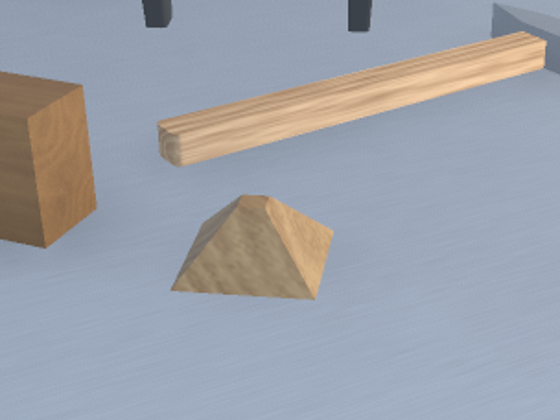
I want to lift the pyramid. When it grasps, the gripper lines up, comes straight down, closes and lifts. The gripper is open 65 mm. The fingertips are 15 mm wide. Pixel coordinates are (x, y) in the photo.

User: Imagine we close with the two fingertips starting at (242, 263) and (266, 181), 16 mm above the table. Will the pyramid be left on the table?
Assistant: Yes
